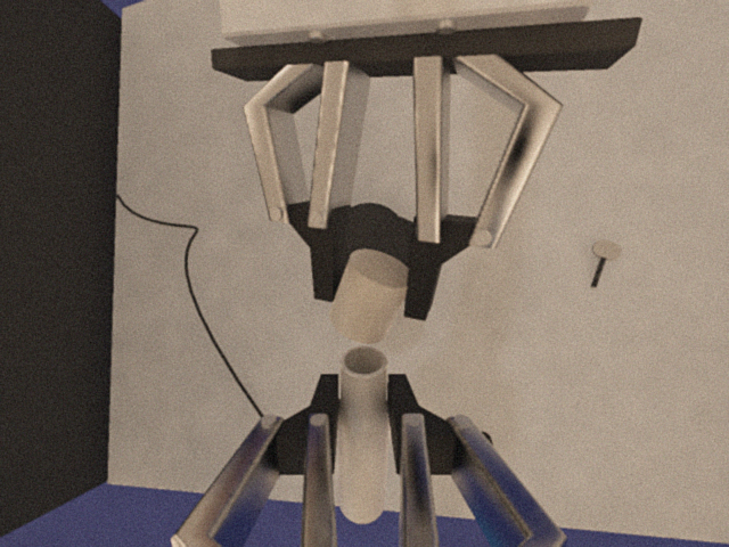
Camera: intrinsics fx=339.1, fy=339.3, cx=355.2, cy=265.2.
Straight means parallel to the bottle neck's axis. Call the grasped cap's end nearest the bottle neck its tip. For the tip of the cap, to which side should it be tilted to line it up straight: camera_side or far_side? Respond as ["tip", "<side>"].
["tip", "camera_side"]
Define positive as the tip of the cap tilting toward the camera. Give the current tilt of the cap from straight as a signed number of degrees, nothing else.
-5
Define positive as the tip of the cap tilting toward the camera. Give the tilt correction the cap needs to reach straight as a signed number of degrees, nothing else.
5
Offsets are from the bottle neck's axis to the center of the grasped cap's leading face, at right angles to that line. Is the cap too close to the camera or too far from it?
Too far
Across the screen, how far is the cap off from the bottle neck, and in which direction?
2.0 mm to the left
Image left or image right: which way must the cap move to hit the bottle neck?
Image right
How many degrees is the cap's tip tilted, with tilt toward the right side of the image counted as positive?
-19°
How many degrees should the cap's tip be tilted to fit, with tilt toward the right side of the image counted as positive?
19°
